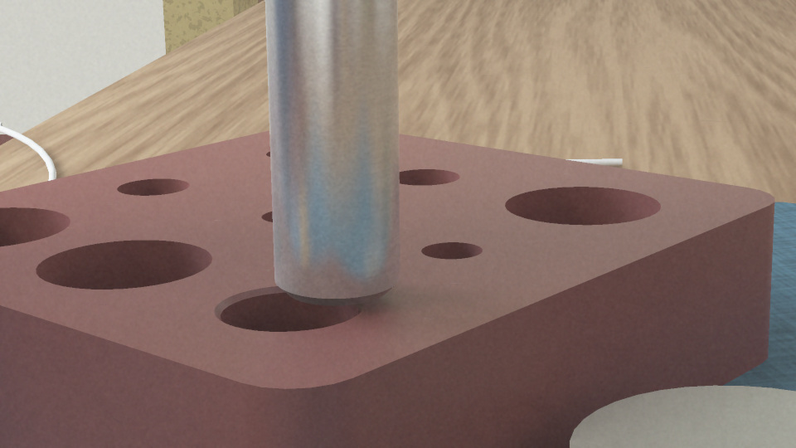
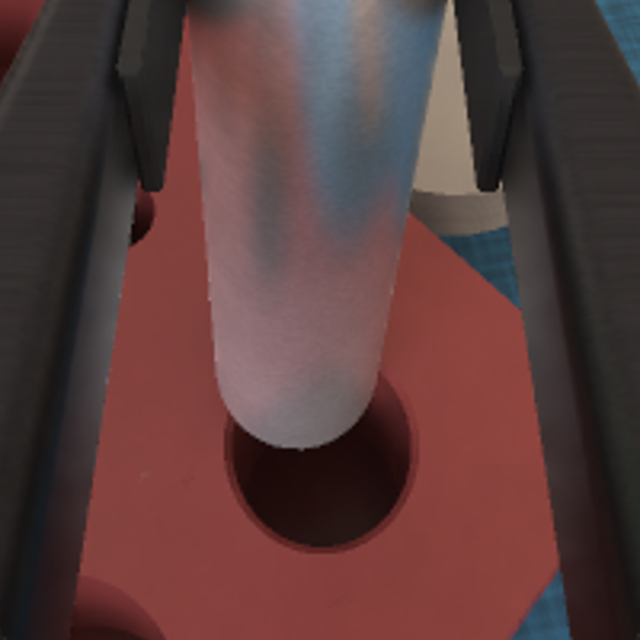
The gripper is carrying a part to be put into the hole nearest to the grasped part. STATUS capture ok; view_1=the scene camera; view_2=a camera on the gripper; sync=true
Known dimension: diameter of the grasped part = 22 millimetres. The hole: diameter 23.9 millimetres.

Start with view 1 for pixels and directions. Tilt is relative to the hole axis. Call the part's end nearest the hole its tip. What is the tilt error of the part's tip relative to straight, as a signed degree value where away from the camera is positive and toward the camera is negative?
+2.1°
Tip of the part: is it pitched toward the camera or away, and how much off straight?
Away, 2.1°
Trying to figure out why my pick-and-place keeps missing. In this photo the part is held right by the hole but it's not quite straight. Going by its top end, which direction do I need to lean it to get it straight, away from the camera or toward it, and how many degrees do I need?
Away from the camera, 2.1°
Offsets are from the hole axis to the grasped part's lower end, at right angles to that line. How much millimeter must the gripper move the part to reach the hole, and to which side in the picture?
8.5 mm to the left
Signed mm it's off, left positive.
-8.5 mm
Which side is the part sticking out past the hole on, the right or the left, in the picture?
right
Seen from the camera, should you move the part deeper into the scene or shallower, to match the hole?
Shallower
